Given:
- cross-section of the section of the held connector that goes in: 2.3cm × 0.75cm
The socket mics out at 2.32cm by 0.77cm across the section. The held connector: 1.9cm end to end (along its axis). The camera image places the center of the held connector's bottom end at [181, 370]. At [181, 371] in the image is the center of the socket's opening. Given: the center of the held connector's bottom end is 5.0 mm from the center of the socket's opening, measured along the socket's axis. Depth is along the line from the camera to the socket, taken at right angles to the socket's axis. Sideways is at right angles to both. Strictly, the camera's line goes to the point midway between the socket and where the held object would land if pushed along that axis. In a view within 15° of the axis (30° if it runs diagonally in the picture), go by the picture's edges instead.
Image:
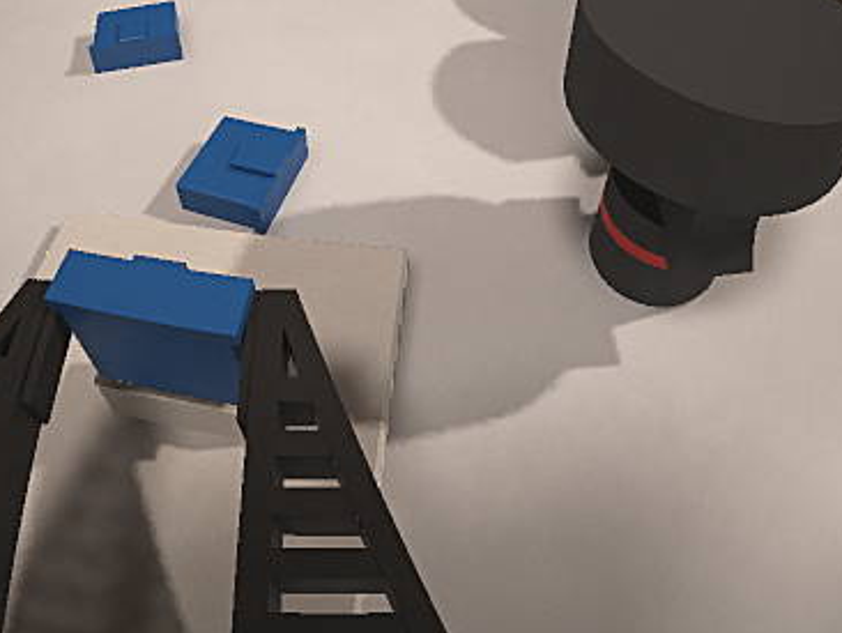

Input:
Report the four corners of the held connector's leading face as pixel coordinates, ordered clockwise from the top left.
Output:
[115, 333], [267, 361], [255, 408], [98, 376]
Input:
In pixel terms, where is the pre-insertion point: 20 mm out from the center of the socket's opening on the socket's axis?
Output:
[146, 293]
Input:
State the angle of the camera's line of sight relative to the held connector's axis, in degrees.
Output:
32°
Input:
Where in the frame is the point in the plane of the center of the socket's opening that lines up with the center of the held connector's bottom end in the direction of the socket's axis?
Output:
[189, 387]
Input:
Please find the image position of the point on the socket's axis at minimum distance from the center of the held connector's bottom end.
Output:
[173, 354]
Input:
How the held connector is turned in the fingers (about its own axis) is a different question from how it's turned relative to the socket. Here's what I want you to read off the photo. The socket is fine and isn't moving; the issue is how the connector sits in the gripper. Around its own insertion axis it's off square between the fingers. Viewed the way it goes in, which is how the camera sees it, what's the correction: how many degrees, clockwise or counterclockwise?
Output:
9 degrees counterclockwise
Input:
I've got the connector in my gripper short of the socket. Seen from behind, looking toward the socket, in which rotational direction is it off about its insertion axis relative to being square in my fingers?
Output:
Clockwise
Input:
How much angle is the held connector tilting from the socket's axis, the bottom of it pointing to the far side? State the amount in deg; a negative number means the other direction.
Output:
0
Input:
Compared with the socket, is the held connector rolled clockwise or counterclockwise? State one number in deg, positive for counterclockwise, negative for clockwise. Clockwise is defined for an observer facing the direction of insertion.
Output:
0
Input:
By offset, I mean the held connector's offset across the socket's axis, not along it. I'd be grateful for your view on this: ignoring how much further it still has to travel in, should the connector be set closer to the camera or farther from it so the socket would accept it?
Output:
farther
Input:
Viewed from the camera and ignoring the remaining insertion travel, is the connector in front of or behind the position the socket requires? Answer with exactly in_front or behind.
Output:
in_front
